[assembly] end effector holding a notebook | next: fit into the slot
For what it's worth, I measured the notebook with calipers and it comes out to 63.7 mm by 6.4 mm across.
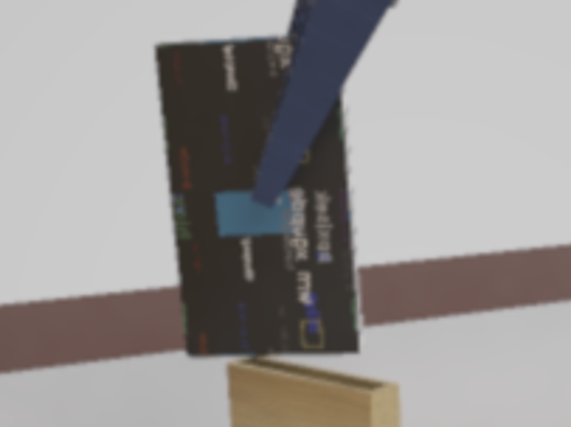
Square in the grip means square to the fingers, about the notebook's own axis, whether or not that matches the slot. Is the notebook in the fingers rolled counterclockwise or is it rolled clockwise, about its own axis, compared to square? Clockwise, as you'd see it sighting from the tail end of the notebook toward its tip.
clockwise
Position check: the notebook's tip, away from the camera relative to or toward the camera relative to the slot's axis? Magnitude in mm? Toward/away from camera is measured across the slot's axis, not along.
Can't tell exactly from this view: somewhere between 3 mm toward and 13 mm away. A closer look or another angle would help.
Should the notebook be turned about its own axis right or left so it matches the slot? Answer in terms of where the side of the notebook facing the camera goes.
left
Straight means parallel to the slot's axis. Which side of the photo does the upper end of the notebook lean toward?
The left.
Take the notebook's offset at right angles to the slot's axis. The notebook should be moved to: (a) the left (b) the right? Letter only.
b
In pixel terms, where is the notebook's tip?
(274, 354)
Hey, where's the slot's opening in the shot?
(309, 372)
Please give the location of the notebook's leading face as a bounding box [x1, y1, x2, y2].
[189, 351, 361, 358]
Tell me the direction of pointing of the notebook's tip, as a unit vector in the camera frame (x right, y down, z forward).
[0.06, 0.97, 0.24]
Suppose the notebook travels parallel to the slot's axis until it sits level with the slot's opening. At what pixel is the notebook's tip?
(275, 368)
